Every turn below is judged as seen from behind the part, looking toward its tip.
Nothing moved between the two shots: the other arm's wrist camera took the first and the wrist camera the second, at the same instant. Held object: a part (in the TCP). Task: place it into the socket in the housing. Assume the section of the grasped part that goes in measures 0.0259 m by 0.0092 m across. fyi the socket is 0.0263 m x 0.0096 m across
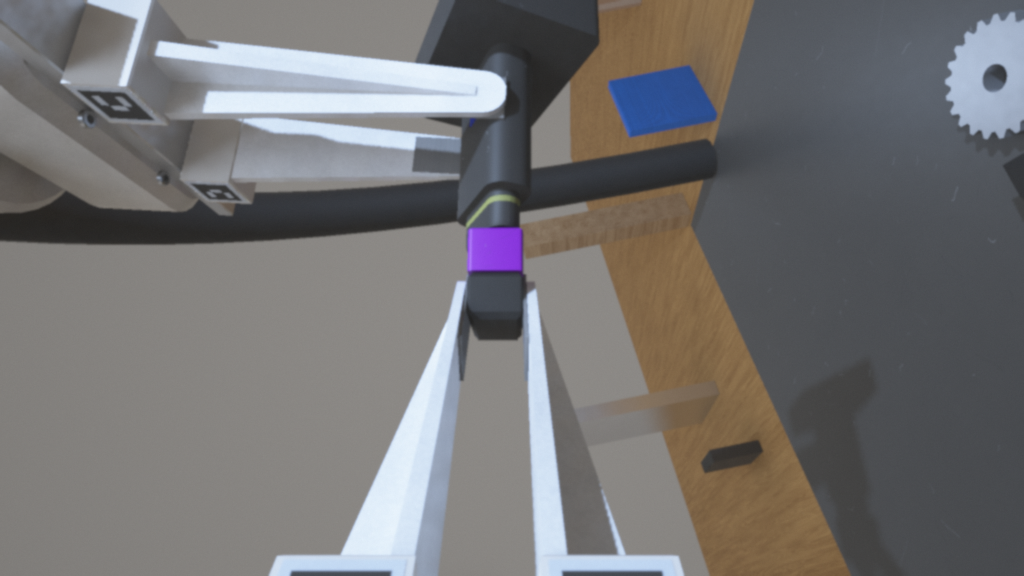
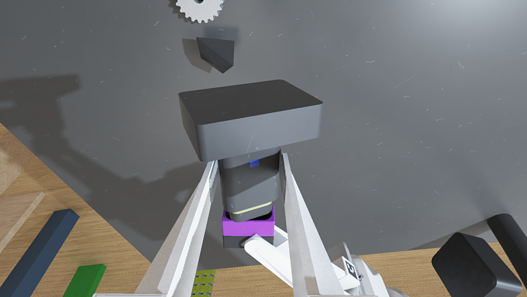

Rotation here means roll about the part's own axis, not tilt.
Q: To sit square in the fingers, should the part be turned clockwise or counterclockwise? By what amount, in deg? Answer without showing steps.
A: 23.6 deg clockwise

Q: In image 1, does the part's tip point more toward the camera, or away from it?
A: Toward
